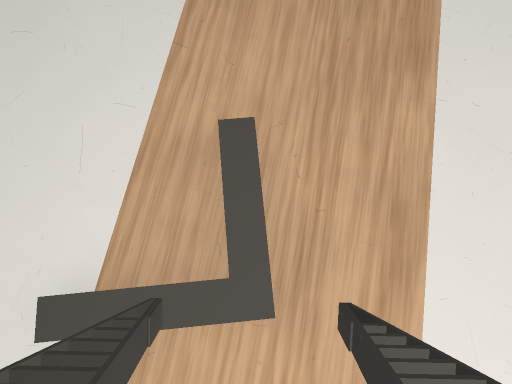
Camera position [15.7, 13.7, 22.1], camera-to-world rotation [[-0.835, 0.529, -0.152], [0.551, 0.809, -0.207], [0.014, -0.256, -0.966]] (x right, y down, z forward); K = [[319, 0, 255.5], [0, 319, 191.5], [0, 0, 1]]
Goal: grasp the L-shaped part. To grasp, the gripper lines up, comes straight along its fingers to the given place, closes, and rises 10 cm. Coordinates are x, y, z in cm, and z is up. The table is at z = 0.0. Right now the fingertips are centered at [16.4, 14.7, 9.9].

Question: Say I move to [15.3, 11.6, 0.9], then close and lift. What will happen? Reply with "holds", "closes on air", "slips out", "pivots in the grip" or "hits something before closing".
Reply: holds

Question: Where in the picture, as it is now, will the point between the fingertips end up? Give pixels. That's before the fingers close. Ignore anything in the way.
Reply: [238, 245]
